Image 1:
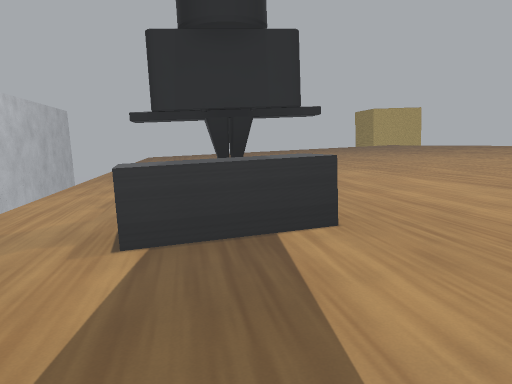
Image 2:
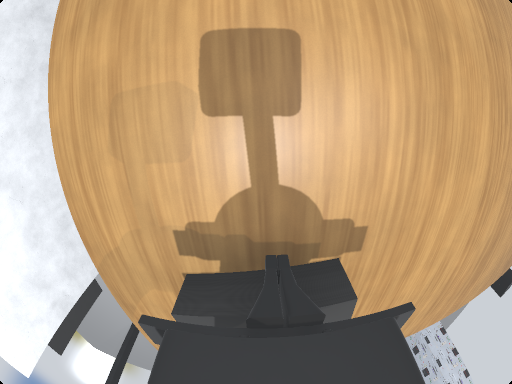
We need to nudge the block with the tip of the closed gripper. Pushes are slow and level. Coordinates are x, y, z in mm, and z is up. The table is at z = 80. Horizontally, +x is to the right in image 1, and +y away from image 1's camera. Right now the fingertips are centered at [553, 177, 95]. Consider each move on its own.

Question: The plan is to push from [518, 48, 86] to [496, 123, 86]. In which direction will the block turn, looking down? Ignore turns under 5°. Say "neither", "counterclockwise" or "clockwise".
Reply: clockwise

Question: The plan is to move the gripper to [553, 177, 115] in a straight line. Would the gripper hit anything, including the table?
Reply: No.

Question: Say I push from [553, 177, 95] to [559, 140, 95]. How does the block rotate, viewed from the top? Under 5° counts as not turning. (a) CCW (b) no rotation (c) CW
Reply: c

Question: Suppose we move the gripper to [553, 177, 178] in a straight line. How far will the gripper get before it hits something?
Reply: All the way

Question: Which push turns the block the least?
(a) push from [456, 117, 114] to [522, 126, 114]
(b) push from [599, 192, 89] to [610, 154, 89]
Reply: (a)

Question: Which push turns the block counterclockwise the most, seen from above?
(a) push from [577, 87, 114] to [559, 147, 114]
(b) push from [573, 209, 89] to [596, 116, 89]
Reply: (a)

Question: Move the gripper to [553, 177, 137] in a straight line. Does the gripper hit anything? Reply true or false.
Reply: false

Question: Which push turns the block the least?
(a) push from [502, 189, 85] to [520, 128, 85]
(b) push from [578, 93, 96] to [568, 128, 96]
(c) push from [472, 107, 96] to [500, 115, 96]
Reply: (c)
